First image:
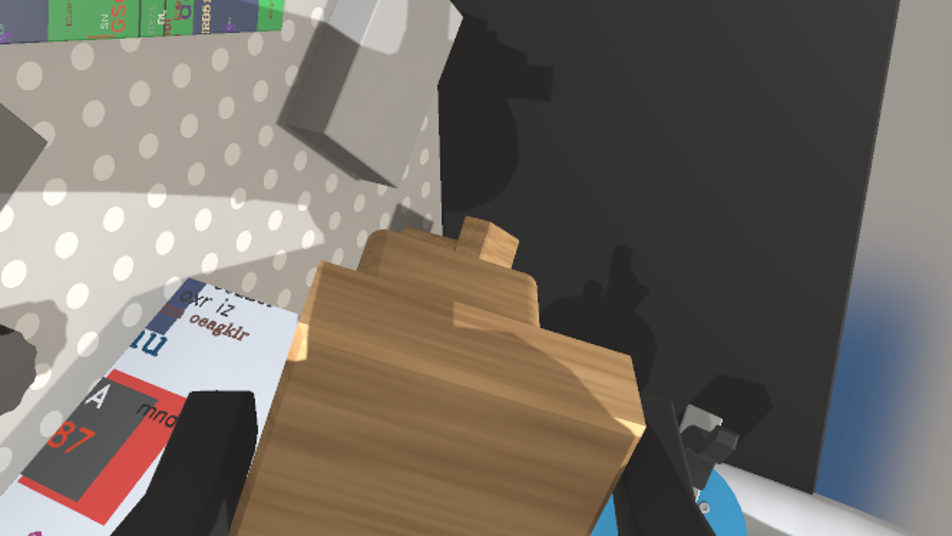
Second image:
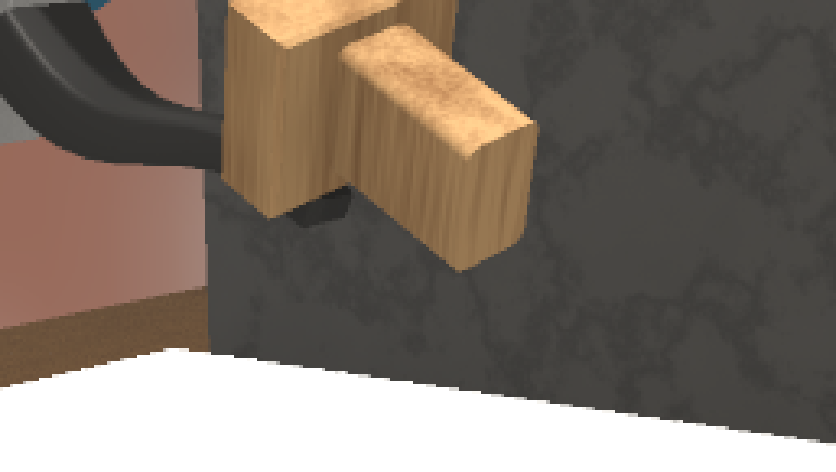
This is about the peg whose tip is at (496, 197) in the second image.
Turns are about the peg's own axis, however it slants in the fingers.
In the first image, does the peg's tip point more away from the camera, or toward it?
away

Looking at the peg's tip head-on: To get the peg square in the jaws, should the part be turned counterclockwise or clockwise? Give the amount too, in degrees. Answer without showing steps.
18.6° clockwise

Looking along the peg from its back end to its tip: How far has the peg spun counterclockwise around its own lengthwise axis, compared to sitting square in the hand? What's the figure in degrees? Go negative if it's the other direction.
-18.6
